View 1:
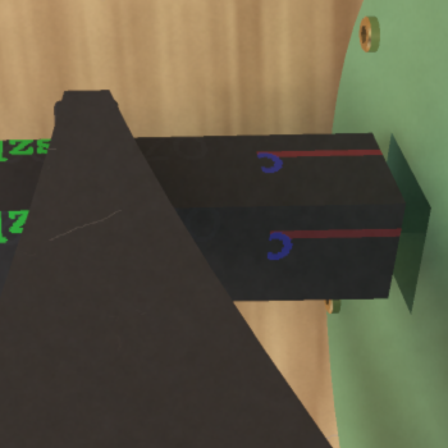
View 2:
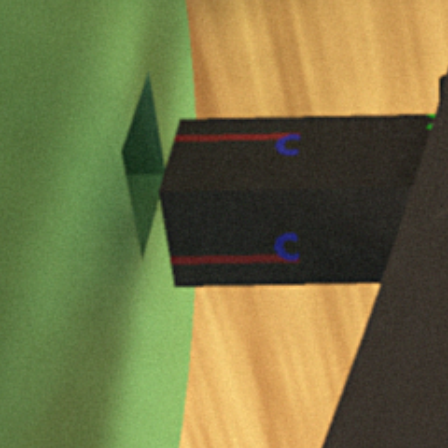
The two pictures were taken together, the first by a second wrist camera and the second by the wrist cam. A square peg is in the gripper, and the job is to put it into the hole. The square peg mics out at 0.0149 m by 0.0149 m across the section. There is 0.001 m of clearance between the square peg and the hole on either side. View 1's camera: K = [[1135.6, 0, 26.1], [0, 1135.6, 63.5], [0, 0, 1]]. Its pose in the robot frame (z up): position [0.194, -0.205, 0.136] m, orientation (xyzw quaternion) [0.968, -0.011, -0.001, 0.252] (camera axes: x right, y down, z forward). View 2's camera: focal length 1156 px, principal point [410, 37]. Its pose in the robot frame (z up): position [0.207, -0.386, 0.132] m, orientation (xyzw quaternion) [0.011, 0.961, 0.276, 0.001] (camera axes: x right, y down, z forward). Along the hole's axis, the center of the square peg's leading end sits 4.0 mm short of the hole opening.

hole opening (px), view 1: [401, 221]
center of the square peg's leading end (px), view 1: [380, 214]
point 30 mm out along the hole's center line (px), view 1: [171, 225]
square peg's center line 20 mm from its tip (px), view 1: [222, 217]
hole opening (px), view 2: [145, 163]
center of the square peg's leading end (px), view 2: [177, 201]
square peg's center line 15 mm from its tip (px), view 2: [297, 199]
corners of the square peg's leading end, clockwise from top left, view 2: [179, 118], [193, 210], [174, 287], [158, 191]
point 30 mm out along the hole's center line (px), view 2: [384, 159]
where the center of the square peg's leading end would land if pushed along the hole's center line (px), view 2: [144, 202]
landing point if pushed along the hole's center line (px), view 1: [412, 213]

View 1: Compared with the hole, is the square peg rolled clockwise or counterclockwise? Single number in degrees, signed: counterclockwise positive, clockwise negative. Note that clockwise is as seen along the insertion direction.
-1

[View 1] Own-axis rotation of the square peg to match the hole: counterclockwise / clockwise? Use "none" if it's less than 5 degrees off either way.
none

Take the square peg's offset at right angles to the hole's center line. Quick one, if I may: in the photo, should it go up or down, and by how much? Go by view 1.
Down, 1.0 mm

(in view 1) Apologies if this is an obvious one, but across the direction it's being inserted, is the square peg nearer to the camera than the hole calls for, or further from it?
nearer

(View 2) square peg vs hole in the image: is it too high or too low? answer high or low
low

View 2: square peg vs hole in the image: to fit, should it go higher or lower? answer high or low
high

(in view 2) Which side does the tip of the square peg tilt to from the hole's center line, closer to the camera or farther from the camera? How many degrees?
0 degrees
